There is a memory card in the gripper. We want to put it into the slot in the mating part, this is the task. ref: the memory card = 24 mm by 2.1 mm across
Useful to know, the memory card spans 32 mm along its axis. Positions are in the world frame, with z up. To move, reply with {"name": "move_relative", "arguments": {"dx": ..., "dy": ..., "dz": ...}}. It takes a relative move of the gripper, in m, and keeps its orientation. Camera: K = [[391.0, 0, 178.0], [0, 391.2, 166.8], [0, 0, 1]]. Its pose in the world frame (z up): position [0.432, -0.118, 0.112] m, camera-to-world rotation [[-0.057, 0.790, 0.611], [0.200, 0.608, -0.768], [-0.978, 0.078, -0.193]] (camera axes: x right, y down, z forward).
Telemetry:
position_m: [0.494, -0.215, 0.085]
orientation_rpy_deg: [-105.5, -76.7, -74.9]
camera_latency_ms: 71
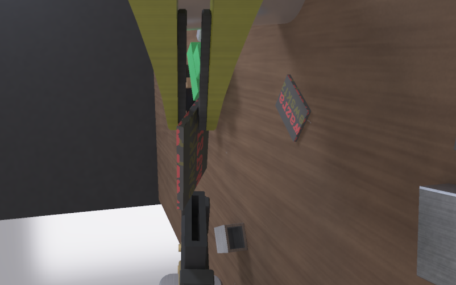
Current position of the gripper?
[0.494, -0.215, 0.085]
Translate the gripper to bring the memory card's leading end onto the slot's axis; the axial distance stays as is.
{"name": "move_relative", "arguments": {"dx": 0.000, "dy": -0.006, "dz": -0.003}}
